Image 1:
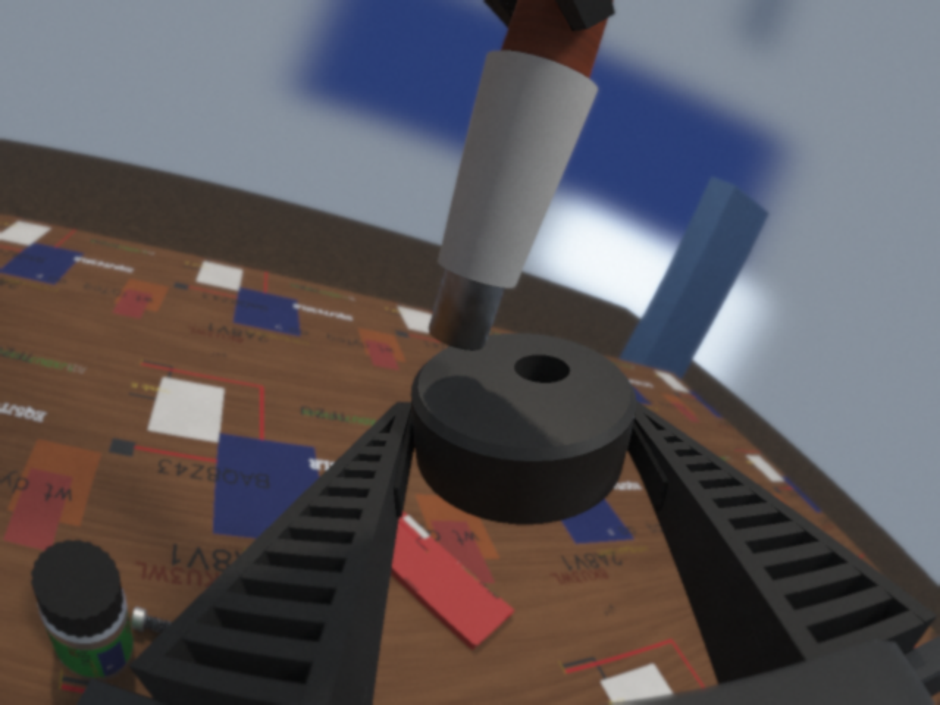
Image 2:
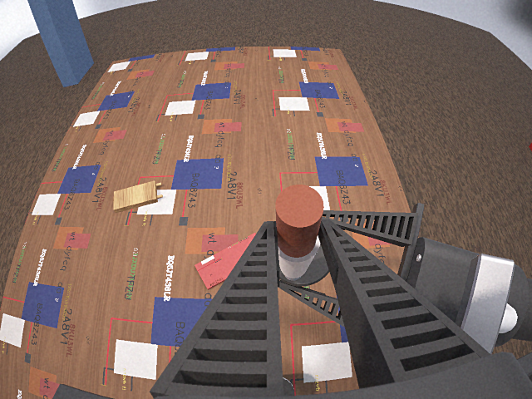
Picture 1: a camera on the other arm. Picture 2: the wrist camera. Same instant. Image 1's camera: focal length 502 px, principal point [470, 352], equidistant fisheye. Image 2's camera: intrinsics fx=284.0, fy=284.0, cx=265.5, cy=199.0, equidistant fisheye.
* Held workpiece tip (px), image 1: [456, 338]
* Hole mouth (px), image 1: [542, 368]
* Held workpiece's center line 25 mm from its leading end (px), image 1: [492, 223]
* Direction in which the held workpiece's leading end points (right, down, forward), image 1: [-0.30, 0.89, 0.34]
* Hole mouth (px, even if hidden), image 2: [296, 242]
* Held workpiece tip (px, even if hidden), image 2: [293, 271]
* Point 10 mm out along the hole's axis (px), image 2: [297, 241]
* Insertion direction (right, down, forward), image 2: [0.03, 0.19, 0.98]
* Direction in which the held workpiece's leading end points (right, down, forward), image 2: [0.06, 0.50, 0.87]
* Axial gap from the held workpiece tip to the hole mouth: 9 mm
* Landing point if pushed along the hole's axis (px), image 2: [292, 270]
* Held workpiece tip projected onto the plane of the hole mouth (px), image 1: [456, 375]
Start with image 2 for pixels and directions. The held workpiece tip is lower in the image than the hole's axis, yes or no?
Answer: Yes
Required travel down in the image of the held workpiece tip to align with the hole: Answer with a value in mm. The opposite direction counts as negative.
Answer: -19
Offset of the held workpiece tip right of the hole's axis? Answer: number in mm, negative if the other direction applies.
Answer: -3
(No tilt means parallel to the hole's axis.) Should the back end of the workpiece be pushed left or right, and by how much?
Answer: Right, 2°
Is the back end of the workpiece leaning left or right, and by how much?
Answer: Left, 2°
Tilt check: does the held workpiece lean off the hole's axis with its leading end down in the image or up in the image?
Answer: Down
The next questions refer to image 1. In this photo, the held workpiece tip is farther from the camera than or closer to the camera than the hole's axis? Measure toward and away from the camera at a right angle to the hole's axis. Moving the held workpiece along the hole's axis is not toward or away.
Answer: Closer
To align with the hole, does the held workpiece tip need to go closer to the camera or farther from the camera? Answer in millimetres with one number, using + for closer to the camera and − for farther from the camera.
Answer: -4
